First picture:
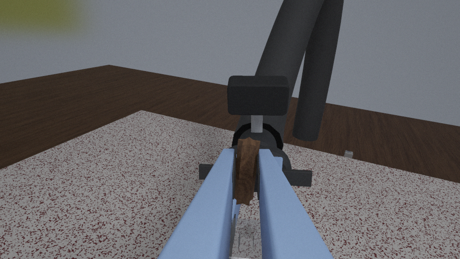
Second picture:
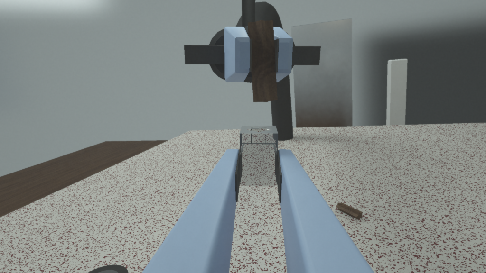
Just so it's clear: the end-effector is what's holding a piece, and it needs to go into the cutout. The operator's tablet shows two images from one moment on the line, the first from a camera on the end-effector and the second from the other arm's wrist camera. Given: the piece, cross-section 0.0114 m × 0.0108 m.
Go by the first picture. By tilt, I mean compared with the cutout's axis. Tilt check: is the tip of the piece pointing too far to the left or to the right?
left
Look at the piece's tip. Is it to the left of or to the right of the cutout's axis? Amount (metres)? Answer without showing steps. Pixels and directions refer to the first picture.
left, 0.0026 m
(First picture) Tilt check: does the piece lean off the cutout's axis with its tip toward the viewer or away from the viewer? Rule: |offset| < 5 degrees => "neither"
neither
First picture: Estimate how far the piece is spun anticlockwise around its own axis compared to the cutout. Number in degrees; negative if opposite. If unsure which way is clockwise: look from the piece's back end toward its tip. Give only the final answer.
4
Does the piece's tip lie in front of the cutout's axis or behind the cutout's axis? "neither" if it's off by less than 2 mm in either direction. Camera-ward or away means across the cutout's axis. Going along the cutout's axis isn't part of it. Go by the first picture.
behind
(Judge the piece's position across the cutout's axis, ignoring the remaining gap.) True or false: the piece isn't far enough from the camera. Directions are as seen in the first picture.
False
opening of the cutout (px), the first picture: (246, 231)
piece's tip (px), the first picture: (242, 199)
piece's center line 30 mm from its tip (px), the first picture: (248, 151)
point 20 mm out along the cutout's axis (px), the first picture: (247, 200)
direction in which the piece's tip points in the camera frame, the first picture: [-0.07, 0.92, 0.38]
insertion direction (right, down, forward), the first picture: [0.00, 0.92, 0.38]
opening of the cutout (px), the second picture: (258, 129)
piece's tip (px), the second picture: (265, 100)
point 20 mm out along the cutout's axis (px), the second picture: (258, 90)
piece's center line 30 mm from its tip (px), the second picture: (260, 34)
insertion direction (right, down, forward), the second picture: [0.01, 0.97, 0.23]
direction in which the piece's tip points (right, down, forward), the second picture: [0.08, 0.97, 0.24]
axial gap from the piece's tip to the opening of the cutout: 0.0154 m
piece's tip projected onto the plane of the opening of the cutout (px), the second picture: (264, 132)
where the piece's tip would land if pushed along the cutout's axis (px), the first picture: (242, 222)
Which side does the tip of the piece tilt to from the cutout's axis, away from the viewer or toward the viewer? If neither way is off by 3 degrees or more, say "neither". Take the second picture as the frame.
neither
